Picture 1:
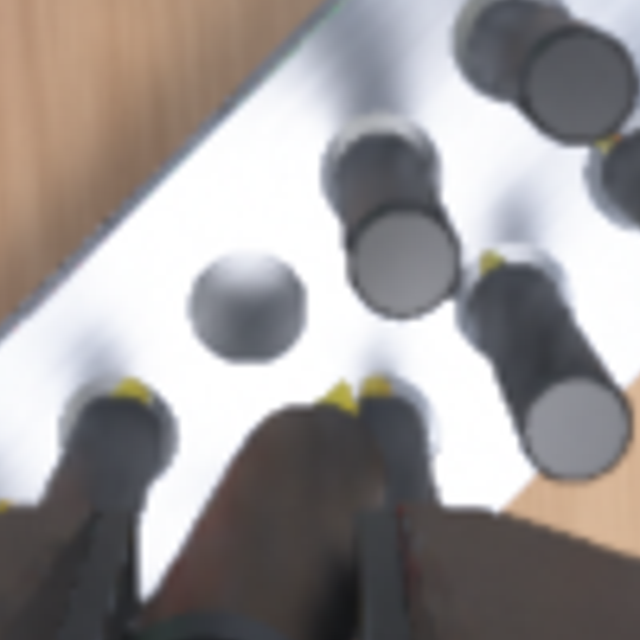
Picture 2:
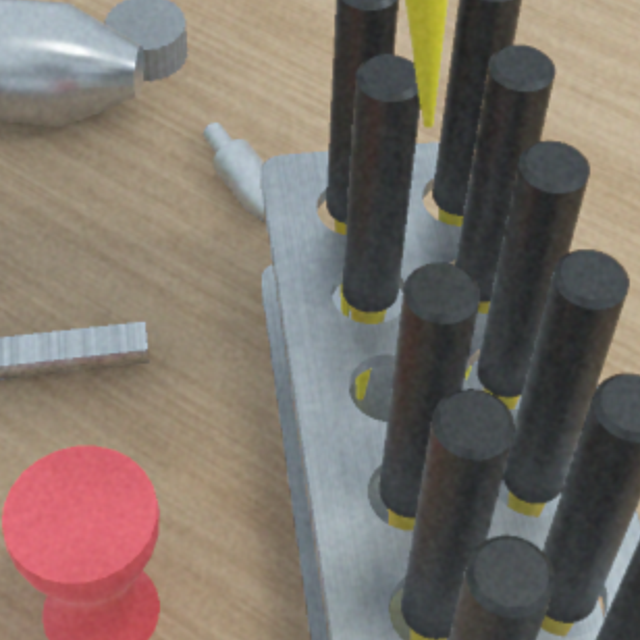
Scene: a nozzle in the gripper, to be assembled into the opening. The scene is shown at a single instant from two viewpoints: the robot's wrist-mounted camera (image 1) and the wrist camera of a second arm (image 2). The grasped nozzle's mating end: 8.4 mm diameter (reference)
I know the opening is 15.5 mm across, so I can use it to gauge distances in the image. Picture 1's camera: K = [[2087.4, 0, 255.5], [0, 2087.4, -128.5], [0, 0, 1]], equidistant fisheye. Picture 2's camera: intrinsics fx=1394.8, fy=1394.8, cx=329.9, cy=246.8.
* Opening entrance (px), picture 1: (248, 308)
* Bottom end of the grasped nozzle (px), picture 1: (342, 387)
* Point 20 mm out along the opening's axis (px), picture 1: (243, 342)
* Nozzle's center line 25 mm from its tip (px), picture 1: (323, 437)
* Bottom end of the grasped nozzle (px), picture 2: (428, 124)
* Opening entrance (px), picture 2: (389, 387)
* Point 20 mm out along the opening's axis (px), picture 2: (396, 326)
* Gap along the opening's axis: 0.061 m
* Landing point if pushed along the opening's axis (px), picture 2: (401, 340)
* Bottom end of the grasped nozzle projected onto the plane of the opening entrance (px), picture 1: (334, 271)
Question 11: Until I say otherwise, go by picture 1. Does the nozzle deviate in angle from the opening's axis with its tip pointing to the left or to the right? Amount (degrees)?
4 degrees right
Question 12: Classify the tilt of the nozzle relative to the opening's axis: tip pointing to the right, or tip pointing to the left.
Right
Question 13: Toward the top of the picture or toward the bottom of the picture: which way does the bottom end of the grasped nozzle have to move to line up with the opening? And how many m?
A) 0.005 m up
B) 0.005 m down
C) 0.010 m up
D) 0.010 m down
B
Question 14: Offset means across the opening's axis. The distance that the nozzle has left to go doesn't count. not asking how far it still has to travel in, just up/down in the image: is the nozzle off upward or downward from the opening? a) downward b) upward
b
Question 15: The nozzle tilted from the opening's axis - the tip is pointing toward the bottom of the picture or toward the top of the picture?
Down
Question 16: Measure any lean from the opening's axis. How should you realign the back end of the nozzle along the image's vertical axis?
Tilt it down
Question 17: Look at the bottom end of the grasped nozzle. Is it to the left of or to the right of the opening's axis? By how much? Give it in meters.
0.010 m right
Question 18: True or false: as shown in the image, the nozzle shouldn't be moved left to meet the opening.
False
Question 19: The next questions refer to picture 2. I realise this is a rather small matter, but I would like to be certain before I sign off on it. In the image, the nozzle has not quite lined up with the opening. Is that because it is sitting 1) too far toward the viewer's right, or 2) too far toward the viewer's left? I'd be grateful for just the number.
1
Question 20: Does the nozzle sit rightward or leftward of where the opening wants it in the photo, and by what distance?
Rightward, 1 mm
